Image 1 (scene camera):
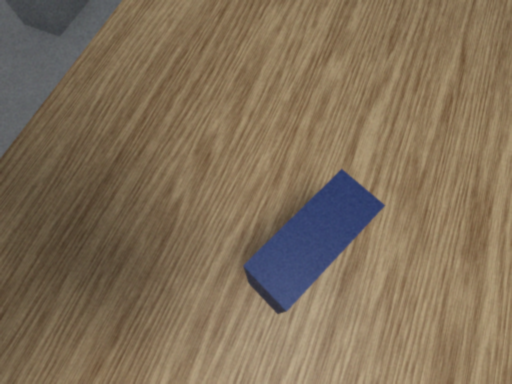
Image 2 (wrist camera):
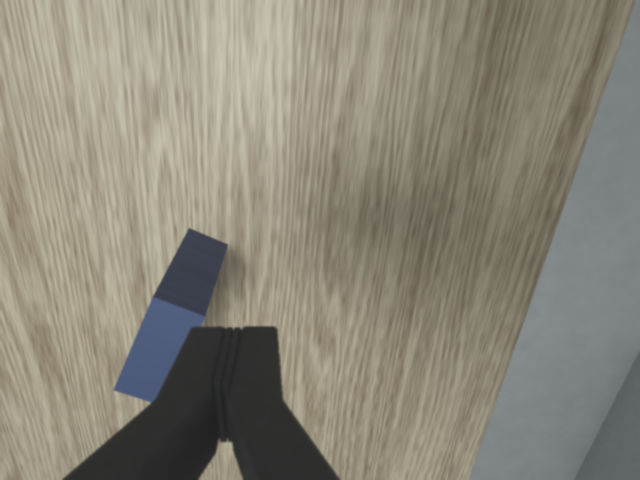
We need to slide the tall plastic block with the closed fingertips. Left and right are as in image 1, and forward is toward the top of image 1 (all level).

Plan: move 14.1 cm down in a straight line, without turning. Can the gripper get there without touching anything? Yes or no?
Yes
